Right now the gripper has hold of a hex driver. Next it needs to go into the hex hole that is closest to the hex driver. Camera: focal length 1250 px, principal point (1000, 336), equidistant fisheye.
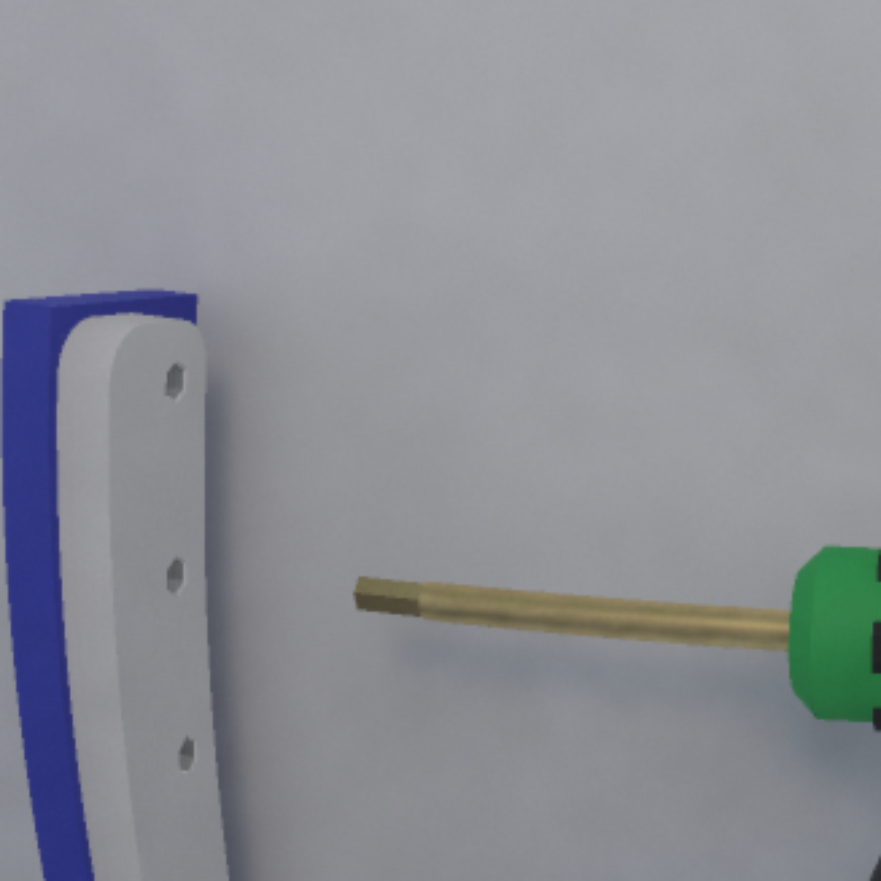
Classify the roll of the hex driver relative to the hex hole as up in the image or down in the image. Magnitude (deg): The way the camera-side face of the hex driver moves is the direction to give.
Unclear from this view: probably between 8° down and 42° down. I'd look again from closer, or from another side.
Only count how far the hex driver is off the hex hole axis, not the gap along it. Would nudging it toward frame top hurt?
Yes
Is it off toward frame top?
Yes
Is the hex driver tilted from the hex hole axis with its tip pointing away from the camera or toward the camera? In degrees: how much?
4° away
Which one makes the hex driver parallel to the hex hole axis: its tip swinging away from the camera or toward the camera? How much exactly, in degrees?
4° toward
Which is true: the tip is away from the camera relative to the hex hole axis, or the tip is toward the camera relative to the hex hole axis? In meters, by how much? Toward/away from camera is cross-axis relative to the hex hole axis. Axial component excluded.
0.005 m toward
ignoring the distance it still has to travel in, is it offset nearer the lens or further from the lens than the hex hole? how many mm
nearer the lens, 5 mm
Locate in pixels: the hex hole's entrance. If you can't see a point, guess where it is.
(177, 576)
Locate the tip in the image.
(361, 593)
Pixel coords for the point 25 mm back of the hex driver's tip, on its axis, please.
(533, 611)
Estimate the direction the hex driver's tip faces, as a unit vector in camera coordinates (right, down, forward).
[-1.00, -0.04, -0.01]
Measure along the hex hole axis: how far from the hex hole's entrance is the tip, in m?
0.032 m
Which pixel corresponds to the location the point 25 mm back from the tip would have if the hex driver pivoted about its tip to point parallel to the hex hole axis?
(536, 622)
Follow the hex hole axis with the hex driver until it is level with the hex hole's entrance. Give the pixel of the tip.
(163, 554)
